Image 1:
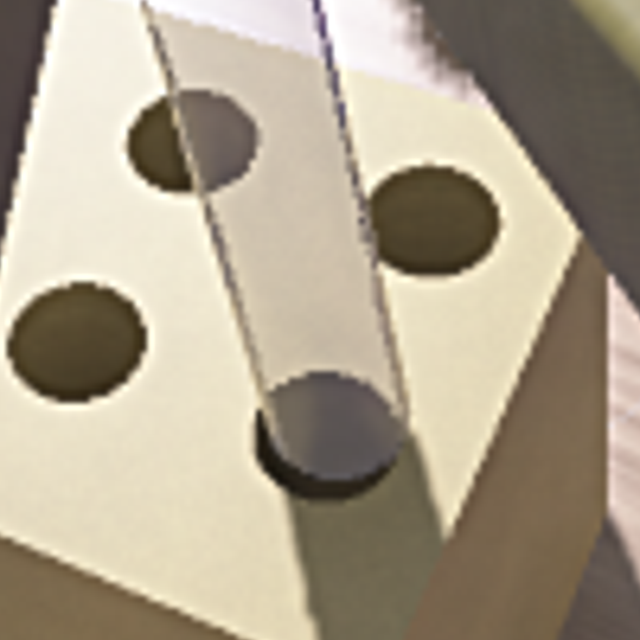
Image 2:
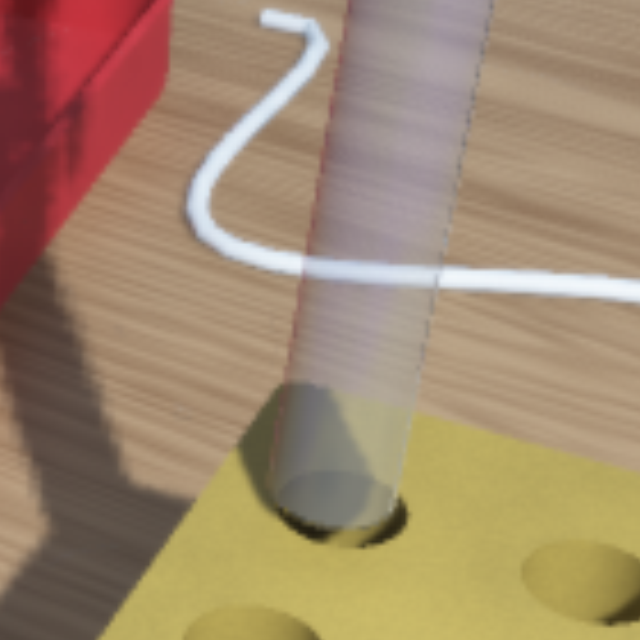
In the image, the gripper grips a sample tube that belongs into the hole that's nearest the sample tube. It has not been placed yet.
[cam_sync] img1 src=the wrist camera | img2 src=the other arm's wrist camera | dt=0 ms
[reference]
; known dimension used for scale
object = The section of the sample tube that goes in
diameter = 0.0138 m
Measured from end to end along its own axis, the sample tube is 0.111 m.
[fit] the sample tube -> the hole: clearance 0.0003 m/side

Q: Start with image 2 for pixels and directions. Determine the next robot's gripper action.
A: Tilt the sample tube's back end 3° to the left and 4° toward the viewer, pivoting on its tip. Move the sample tube 1.3 mm to the right and 1.0 mm away from the viewer. Then push it straight in.
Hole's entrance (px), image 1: [325, 435]
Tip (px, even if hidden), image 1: [339, 417]
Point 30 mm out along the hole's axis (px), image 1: [301, 248]
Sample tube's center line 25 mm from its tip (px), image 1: [303, 277]
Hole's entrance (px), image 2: [341, 508]
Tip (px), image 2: [329, 498]
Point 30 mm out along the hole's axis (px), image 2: [369, 274]
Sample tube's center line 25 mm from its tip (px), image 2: [366, 298]
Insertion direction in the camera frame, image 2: [0.02, 0.86, 0.51]
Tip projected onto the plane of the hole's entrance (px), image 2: [328, 512]
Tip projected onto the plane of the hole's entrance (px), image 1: [341, 428]

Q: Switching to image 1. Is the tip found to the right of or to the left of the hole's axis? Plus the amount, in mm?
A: 1.6 mm right

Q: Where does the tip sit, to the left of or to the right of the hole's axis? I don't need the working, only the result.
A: Right
